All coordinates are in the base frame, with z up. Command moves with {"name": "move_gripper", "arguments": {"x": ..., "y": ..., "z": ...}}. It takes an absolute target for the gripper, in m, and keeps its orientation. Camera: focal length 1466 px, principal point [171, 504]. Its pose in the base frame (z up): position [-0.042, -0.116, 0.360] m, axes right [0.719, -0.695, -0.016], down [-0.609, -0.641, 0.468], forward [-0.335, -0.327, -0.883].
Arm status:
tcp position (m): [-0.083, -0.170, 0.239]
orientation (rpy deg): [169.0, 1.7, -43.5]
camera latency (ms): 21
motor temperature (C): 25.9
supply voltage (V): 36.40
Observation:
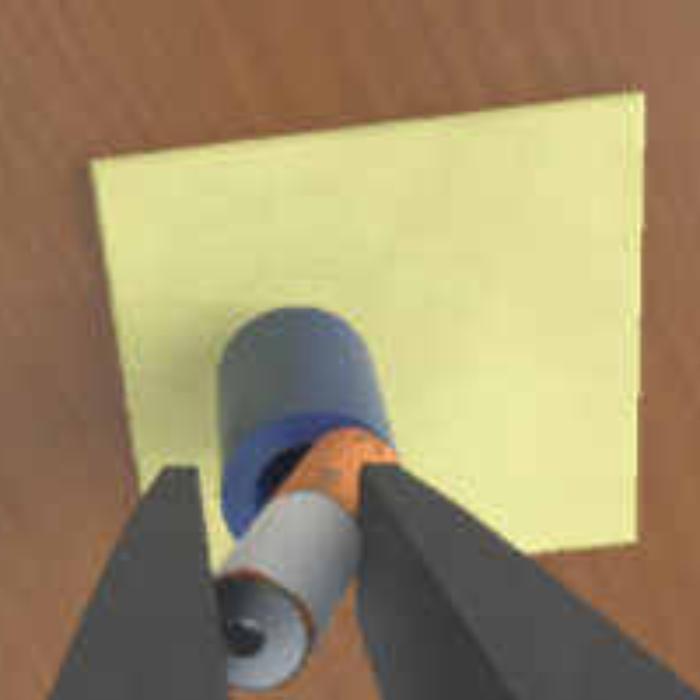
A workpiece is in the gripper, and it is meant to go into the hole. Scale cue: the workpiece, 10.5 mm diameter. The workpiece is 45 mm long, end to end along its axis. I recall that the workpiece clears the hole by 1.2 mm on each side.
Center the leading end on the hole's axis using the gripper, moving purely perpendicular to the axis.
{"name": "move_gripper", "arguments": {"x": -0.088, "y": -0.170, "z": 0.239}}
